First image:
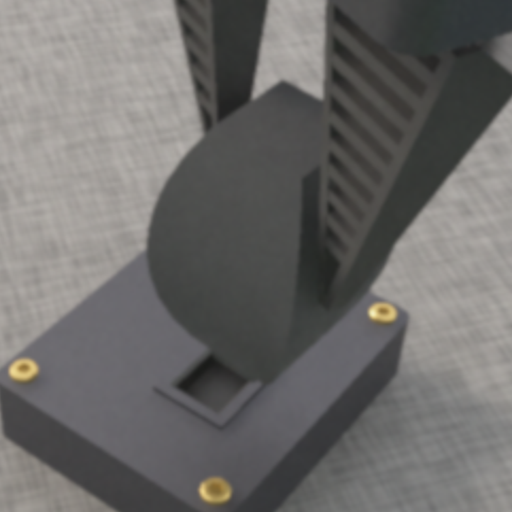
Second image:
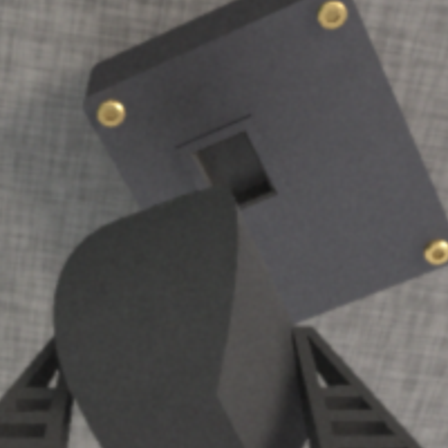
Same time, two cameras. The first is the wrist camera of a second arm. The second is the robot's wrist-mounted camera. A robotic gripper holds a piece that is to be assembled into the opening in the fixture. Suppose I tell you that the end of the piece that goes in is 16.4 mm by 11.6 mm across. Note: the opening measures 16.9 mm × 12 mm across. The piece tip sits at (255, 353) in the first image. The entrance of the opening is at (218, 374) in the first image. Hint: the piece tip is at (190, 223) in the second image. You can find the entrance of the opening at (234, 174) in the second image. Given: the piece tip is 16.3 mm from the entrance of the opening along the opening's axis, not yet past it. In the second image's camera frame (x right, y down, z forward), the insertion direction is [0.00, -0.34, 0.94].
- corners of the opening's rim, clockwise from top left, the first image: (174, 384), (219, 341), (262, 365), (217, 409)
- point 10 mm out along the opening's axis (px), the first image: (220, 344)
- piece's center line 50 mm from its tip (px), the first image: (285, 168)
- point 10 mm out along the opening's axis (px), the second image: (238, 197)
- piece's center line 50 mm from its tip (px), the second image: (183, 411)
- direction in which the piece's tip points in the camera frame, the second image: [0.05, -0.36, 0.93]
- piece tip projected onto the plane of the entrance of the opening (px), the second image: (188, 183)
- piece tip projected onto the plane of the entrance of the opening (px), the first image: (250, 403)

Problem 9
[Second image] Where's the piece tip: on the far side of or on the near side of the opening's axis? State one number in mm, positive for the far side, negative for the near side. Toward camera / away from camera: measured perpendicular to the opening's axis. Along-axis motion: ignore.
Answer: 1.3

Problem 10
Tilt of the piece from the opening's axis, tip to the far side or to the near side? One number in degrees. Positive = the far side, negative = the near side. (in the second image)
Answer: -1

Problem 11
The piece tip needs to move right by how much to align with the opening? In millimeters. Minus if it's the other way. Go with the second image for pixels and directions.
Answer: 10.8

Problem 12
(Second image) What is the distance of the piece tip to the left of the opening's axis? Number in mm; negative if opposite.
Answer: 10.8

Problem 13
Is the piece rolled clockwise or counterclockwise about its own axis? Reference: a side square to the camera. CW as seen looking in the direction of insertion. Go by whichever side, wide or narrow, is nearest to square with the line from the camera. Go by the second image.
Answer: counterclockwise

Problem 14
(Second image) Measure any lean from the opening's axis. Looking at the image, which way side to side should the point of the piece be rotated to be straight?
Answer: Left

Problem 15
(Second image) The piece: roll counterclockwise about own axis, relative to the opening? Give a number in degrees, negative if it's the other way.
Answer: -3

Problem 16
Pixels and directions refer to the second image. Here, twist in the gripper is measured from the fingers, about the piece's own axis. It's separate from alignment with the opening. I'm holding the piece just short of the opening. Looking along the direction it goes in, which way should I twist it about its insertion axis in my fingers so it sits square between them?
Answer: Clockwise
